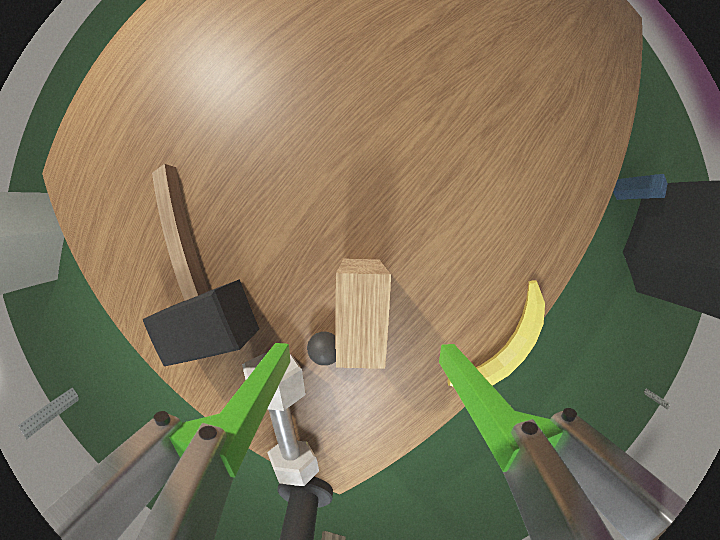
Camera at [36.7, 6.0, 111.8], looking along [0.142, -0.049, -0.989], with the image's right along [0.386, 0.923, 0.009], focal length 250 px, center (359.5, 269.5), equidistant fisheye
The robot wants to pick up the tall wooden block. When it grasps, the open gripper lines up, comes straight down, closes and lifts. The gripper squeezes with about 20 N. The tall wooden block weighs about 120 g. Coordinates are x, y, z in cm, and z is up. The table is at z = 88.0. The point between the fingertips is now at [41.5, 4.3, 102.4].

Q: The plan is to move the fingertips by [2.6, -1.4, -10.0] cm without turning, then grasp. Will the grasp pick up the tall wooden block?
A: Yes

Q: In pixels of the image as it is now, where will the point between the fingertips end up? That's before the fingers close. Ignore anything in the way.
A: [358, 330]

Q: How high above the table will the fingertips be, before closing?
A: 4.4 cm

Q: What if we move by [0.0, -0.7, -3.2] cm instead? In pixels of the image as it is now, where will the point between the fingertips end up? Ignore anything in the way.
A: [351, 333]

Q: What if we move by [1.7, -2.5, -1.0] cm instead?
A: [332, 389]

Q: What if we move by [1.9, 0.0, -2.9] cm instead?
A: [377, 359]

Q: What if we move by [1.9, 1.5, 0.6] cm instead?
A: [414, 385]

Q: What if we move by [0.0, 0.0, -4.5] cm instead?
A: [363, 320]

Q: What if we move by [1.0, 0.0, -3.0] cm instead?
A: [370, 344]

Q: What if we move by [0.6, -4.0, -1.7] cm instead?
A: [297, 374]

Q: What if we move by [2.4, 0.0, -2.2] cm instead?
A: [381, 372]
